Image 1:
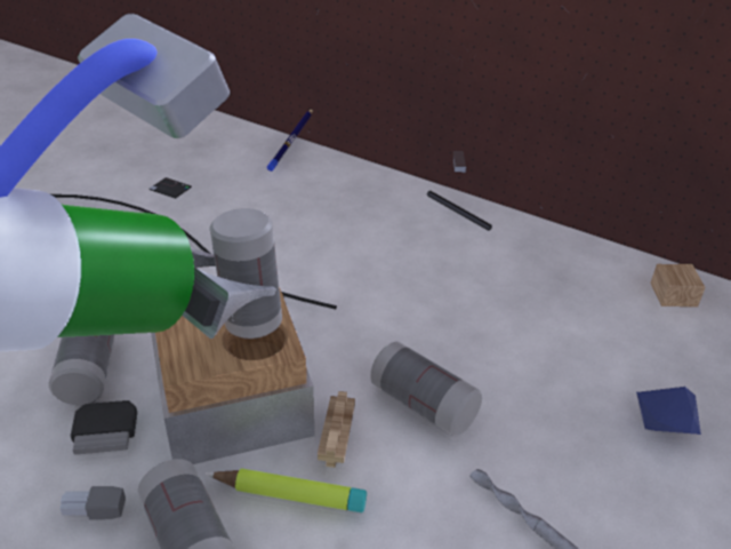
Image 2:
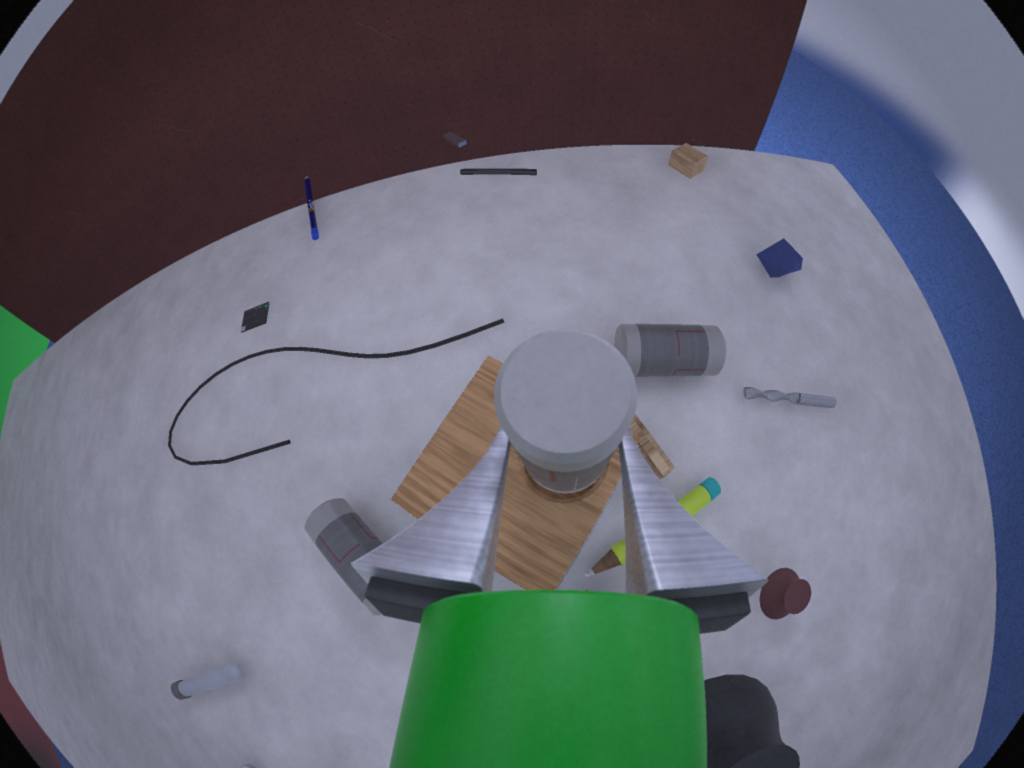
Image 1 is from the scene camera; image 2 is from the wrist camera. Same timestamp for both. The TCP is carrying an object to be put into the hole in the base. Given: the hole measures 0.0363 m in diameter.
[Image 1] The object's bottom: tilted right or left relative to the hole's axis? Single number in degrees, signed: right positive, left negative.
2
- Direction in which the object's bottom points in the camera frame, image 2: [0.13, 0.38, 0.92]
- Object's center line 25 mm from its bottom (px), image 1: (249, 288)
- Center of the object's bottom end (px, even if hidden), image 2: (565, 452)
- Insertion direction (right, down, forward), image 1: [-0.02, 0.79, 0.61]
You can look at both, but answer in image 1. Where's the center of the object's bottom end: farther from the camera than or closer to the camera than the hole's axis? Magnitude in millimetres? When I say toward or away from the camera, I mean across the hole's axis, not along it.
0.0 mm
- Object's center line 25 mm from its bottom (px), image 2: (565, 436)
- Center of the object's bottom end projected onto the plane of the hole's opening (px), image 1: (255, 337)
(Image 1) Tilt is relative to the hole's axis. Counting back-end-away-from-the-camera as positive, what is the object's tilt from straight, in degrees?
3 degrees
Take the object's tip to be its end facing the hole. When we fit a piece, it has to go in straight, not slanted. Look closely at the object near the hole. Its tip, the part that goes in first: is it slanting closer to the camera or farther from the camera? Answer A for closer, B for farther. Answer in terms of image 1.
A
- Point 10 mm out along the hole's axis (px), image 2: (565, 453)
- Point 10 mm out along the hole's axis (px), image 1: (254, 325)
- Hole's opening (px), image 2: (564, 457)
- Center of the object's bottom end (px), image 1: (253, 322)
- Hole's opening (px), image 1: (255, 337)
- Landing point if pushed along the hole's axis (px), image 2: (563, 457)
